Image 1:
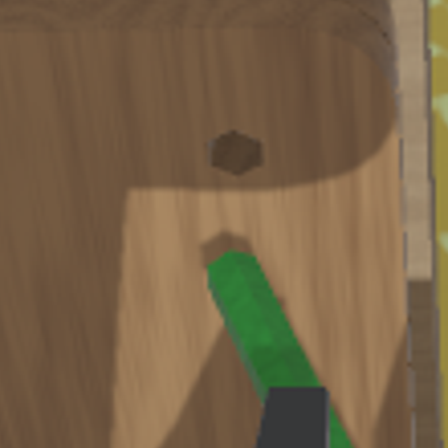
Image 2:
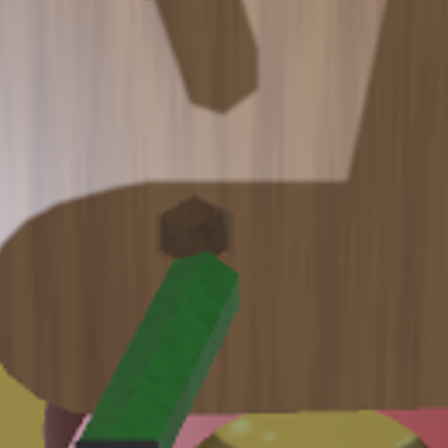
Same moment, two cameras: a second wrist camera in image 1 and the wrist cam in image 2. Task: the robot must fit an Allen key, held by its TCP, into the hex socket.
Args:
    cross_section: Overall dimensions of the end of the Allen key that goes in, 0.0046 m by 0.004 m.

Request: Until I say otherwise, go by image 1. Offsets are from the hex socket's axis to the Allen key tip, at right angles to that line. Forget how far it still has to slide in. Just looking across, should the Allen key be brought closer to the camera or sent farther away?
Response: closer
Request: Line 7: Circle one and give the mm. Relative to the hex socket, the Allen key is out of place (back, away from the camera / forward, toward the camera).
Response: Back, away from the camera, 2.9 mm
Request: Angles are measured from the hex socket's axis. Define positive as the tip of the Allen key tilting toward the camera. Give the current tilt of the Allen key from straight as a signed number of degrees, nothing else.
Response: -7
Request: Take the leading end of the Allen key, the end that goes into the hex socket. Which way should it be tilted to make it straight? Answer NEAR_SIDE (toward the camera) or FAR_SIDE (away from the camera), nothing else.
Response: NEAR_SIDE
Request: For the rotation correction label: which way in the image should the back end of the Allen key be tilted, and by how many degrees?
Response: Left, 20°
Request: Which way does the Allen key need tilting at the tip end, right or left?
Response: Right
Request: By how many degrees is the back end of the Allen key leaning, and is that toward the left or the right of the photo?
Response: 20°, toward the right.
